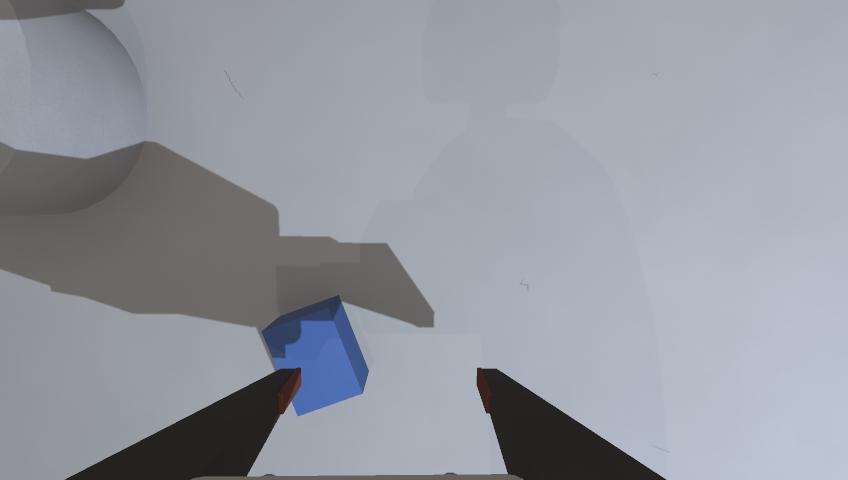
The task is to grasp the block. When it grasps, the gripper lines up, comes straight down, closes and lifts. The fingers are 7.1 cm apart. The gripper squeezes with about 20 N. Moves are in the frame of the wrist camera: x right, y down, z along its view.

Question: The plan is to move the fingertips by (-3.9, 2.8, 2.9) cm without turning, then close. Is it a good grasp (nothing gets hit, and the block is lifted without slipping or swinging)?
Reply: No.
